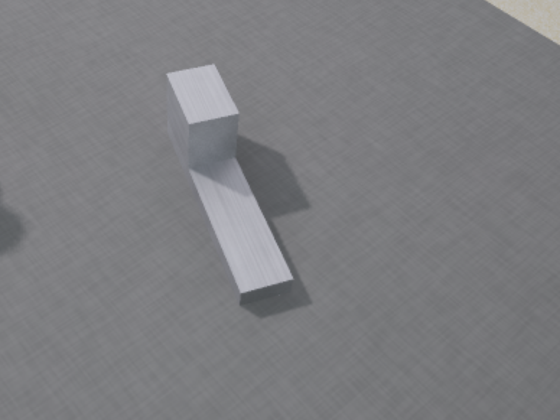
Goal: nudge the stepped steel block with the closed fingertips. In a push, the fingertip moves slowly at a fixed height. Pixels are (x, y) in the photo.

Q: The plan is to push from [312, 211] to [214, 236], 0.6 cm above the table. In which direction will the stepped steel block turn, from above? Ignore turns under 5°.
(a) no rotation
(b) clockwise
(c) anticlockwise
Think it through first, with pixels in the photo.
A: In the photo, it goes mostly left.
The center of mass is at [213, 157]. Projected to the push's height, it's at [212, 170].
The push's line passes below the center of mass.
Pushing left, below the center of mass, turns it clockwise.
Answer: b
